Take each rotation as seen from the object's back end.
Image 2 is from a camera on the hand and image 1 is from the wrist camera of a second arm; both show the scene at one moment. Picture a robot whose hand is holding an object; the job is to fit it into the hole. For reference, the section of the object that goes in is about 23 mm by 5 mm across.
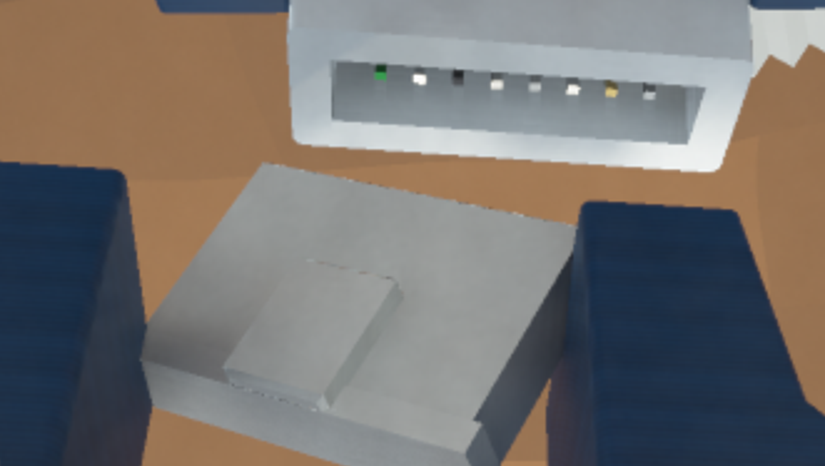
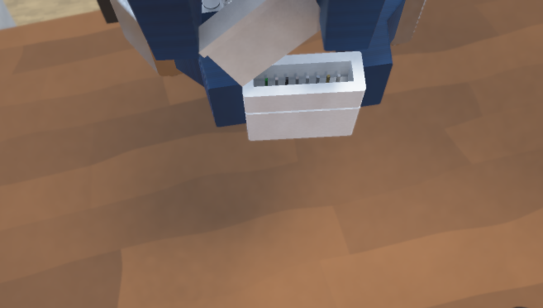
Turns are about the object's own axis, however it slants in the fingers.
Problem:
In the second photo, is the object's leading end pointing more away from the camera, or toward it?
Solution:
away
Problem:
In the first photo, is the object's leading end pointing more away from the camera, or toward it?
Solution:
away
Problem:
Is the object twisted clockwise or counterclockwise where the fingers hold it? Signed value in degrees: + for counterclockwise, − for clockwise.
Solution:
21
